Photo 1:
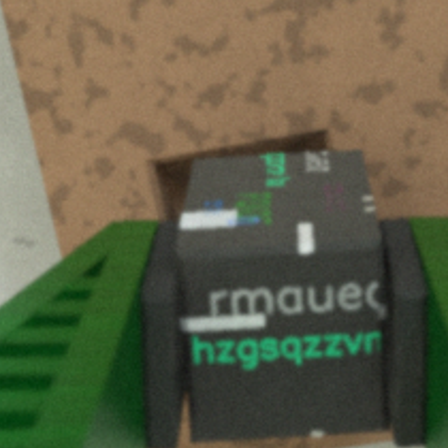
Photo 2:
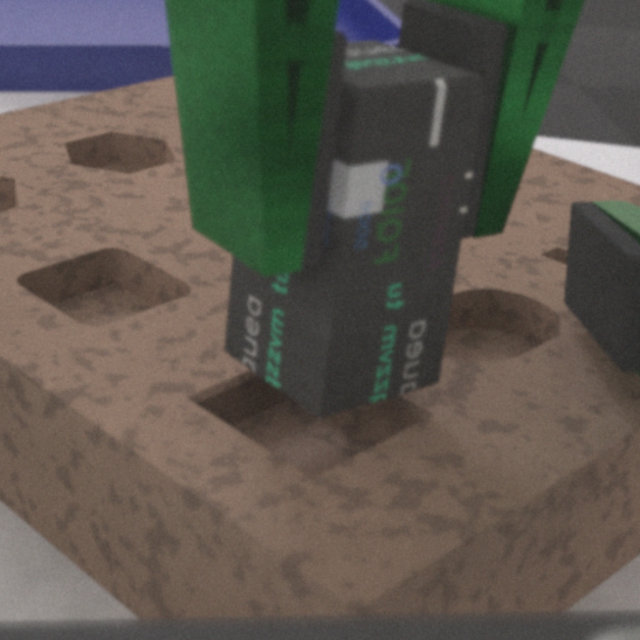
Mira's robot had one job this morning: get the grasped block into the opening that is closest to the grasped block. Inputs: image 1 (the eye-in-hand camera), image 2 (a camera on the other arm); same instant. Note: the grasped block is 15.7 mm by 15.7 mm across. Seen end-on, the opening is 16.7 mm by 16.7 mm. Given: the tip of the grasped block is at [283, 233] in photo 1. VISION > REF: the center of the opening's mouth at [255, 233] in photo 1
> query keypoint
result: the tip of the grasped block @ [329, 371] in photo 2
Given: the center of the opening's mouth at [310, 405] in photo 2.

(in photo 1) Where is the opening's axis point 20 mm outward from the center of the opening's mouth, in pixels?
[240, 302]

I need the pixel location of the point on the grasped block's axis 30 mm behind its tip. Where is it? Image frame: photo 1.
[284, 334]

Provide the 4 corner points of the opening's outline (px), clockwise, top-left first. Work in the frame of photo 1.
[153, 165], [324, 136], [354, 299], [188, 326]

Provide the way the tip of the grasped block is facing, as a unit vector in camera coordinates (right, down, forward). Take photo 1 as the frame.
[-0.02, -0.28, 0.96]

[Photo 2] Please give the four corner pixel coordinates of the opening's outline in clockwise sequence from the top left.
[194, 398], [308, 349], [425, 413], [312, 472]

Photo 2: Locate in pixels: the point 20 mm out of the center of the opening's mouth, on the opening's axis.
[326, 227]

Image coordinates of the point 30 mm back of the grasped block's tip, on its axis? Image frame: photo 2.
[364, 87]

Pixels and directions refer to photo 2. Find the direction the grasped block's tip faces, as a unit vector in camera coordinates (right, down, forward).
[-0.08, 0.93, 0.36]

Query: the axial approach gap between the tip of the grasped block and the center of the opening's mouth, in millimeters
2.9 mm

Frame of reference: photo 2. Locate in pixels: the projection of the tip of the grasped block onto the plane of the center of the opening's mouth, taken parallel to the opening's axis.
[327, 394]

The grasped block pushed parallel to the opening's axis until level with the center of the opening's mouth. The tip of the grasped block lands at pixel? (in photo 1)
[284, 224]

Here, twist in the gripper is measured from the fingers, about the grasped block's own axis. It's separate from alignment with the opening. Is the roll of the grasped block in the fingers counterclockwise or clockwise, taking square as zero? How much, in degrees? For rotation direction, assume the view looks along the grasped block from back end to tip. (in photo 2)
counterclockwise, 2.8°

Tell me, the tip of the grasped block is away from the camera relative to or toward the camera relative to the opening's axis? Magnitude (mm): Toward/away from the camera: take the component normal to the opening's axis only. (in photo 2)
away, 2.5 mm

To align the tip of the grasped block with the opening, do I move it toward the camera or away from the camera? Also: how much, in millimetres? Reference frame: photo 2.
toward, 2.5 mm

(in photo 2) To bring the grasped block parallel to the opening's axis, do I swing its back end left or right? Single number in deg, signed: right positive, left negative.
-1.3

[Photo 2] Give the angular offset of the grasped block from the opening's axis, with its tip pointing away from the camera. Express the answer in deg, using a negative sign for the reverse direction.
-3.4

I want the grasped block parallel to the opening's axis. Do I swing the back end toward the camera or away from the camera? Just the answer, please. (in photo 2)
toward

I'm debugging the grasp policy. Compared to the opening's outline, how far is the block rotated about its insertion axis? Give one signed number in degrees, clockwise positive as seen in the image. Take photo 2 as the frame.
7.3°

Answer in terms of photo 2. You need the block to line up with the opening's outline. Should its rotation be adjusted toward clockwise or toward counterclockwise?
It should be adjusted toward counterclockwise.

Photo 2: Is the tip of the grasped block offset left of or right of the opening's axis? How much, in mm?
right, 1.7 mm

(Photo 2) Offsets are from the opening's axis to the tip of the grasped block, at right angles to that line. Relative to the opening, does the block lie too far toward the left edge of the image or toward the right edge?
It lies too far toward the right edge.
